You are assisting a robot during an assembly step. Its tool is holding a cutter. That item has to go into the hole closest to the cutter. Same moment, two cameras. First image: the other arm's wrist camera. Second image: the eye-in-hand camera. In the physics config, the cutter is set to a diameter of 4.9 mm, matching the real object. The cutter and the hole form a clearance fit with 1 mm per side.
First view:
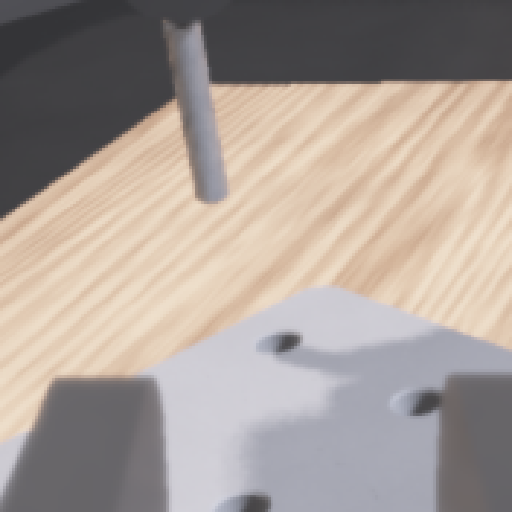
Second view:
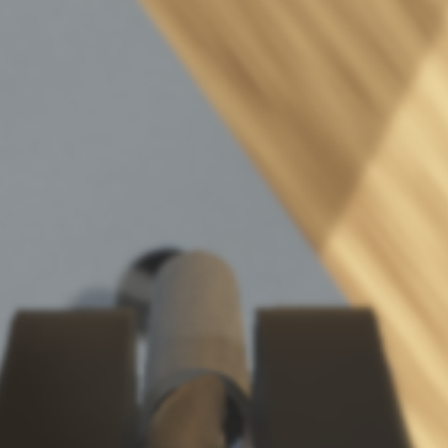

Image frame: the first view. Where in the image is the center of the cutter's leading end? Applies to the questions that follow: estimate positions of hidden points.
[213, 197]

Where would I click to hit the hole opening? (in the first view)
[277, 341]

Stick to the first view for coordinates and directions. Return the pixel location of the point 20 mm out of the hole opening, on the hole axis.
[254, 218]

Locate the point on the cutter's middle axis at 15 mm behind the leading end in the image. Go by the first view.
[195, 101]

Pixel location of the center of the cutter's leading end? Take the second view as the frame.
[195, 290]

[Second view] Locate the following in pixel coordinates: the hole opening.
[168, 296]

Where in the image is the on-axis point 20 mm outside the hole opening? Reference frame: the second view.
[198, 362]

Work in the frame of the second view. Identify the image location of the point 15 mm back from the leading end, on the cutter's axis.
[196, 356]

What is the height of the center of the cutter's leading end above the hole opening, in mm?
25 mm

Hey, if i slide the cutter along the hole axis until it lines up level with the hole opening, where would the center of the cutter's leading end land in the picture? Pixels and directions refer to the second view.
[159, 223]

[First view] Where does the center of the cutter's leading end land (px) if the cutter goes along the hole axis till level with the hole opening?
[243, 349]

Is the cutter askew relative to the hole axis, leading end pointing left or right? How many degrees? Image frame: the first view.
Left, 1 degree

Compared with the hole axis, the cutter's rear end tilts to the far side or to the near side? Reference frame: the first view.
Near side

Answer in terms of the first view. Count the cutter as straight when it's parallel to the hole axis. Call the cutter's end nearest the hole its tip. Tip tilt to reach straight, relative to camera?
6° toward the camera.
